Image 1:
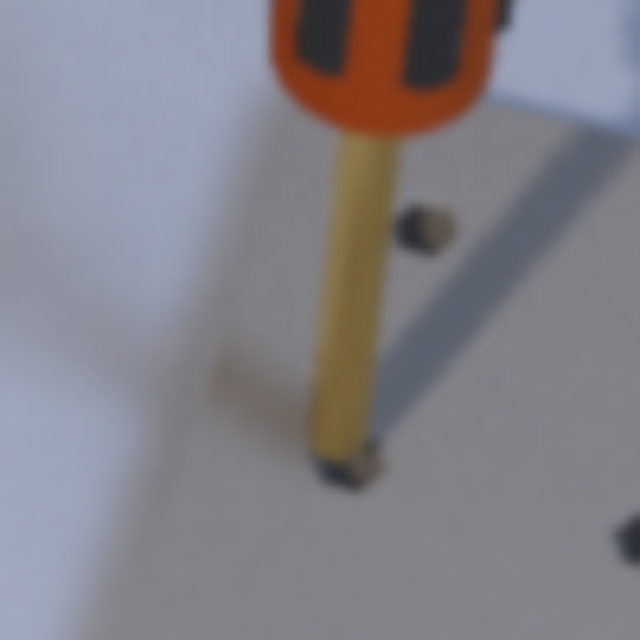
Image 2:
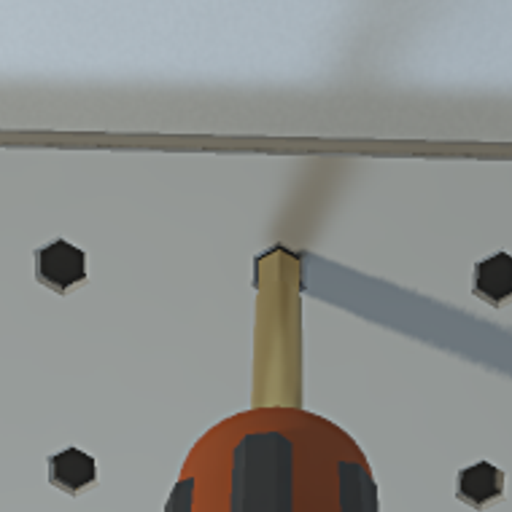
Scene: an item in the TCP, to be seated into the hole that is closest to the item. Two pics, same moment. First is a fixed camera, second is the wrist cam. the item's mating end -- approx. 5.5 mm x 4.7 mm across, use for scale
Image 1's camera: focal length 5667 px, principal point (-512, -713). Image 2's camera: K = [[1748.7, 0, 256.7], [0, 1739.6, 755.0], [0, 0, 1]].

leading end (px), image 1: (335, 439)
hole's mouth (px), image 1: (348, 458)
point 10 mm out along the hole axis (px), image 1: (348, 396)
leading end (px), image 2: (278, 270)
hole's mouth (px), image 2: (280, 272)
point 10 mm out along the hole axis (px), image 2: (275, 300)
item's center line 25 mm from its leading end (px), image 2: (277, 358)
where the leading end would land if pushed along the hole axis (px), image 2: (280, 263)
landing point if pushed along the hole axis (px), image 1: (335, 455)

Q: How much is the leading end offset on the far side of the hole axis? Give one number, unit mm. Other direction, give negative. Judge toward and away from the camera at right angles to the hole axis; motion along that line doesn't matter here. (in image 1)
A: +0.3

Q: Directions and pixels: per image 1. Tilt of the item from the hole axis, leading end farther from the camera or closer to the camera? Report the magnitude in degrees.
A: 1.9° closer

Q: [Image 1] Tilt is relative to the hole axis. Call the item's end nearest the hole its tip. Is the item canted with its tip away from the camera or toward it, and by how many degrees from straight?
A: Tip toward the camera, 1.9°

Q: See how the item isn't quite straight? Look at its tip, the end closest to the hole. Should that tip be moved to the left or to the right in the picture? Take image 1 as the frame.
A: Right

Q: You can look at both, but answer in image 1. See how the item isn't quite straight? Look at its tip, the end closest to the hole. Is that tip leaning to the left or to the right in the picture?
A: Left
